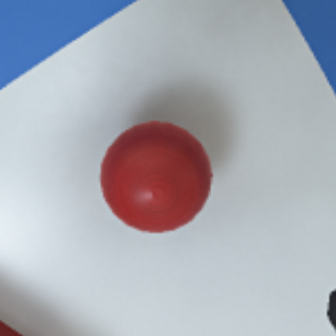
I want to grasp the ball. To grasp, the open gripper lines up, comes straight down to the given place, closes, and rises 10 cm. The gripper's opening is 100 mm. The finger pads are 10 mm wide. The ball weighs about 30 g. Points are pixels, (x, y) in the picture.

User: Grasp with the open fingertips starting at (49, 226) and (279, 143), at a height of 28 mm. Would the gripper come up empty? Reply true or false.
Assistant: false
